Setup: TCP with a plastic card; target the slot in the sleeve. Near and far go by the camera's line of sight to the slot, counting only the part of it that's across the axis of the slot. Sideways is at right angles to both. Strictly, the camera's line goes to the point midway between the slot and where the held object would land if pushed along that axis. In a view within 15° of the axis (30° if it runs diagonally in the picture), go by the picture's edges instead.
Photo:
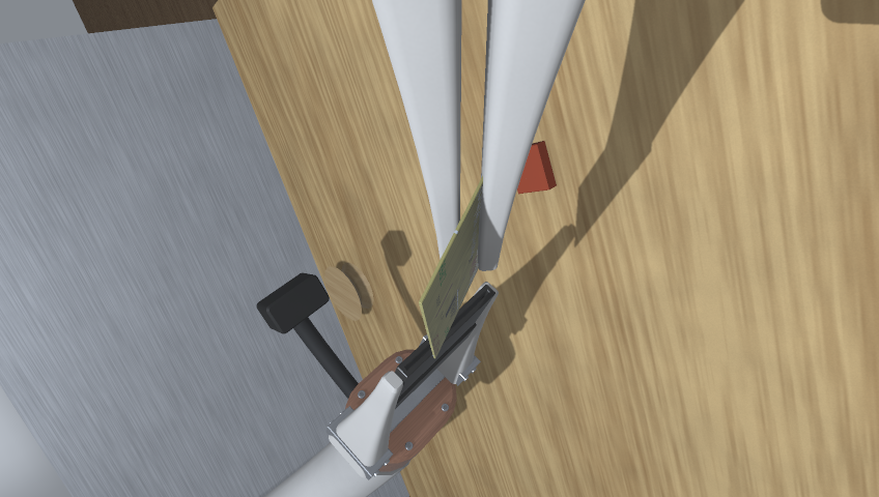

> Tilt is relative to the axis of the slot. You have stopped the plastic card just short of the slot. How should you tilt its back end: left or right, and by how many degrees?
Right, 7°
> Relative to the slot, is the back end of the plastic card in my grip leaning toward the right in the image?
No
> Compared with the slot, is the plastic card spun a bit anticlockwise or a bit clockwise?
anticlockwise
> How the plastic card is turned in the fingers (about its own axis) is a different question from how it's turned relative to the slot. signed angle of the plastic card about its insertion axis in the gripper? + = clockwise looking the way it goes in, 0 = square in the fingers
+26°
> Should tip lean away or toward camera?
toward
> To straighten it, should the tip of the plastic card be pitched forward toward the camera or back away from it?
The tip should be pitched forward toward the camera.
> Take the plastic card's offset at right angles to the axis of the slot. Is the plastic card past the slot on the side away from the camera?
Yes
